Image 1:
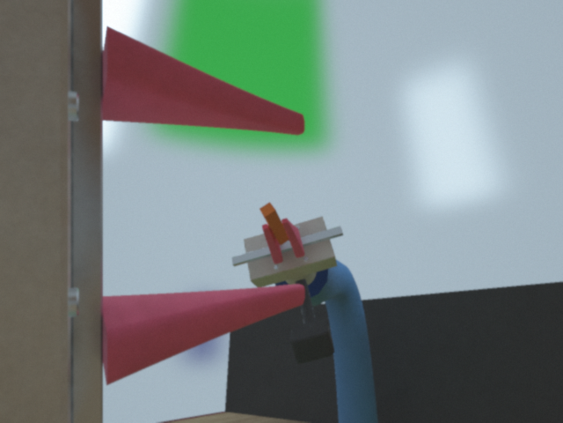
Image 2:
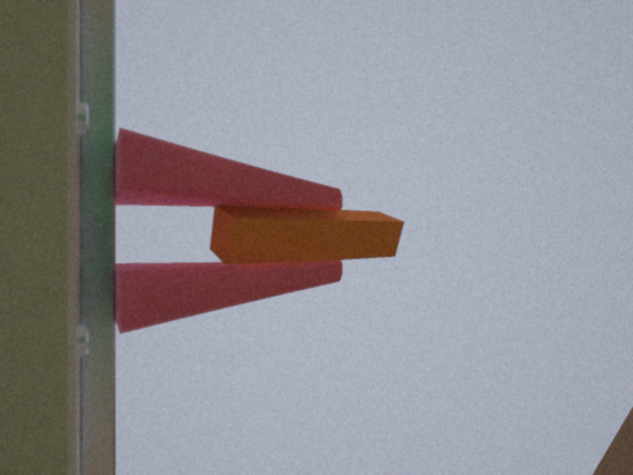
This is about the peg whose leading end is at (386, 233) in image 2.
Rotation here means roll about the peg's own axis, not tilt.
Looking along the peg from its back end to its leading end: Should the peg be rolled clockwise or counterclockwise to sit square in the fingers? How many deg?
counterclockwise, 19.6°
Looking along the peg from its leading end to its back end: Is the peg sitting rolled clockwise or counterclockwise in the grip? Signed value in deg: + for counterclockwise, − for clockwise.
19.6
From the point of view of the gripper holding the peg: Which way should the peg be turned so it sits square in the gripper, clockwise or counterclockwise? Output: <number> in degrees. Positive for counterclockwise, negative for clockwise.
19.6
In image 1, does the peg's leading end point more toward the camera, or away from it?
toward
